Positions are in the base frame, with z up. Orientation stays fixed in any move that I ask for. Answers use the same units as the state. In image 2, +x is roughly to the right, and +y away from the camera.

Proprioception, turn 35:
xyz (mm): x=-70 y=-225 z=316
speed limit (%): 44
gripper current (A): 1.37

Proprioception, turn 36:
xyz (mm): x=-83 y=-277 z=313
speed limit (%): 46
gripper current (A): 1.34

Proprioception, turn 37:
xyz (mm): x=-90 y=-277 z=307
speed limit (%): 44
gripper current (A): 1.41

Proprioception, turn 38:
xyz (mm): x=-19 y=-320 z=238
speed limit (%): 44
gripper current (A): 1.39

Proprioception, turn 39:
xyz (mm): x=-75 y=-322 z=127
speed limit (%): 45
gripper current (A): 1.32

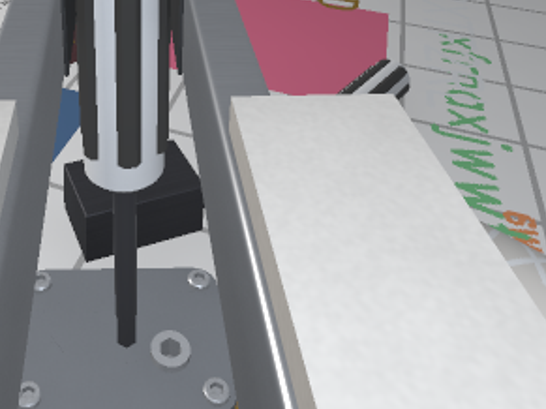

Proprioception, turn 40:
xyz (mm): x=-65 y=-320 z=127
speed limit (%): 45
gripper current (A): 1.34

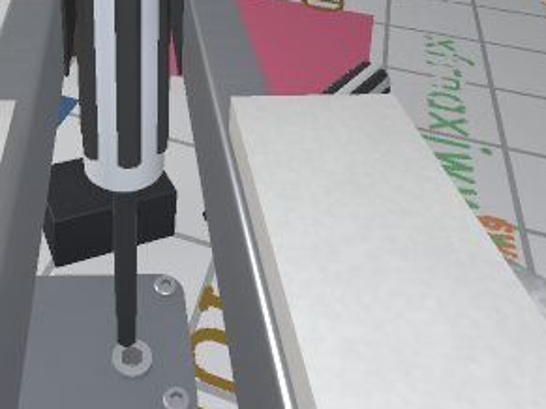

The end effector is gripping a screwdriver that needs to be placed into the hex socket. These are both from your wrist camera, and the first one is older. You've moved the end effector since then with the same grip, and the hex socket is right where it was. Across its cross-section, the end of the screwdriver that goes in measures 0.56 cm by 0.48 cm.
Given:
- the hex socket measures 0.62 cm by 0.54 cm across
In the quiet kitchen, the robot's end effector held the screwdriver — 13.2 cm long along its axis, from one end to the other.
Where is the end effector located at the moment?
x=-65 y=-320 z=127
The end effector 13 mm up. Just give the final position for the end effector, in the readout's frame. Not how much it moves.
x=-65 y=-320 z=140
